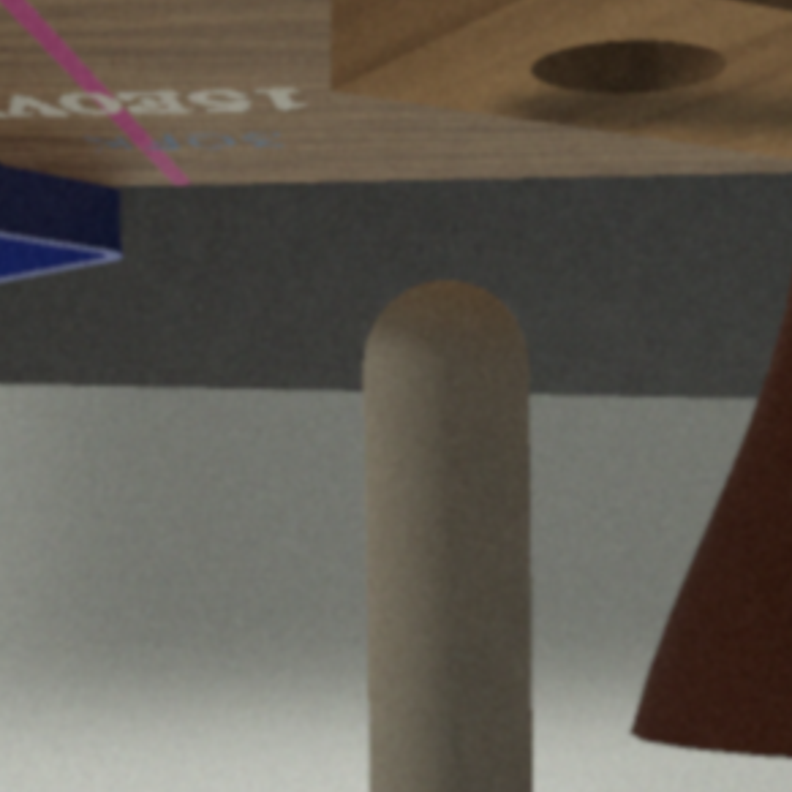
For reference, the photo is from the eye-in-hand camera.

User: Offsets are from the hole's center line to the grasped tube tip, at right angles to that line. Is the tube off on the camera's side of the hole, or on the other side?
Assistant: the other side

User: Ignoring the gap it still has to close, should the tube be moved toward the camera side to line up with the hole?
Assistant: Yes

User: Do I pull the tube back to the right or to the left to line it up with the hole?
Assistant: right

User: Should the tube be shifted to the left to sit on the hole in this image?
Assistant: No
